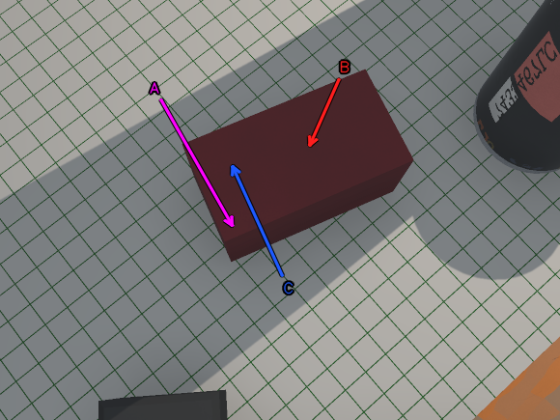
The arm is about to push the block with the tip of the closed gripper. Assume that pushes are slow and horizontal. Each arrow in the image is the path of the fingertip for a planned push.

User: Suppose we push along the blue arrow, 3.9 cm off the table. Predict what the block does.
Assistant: It slides, and turns clockwise by about 40° (seen from above).
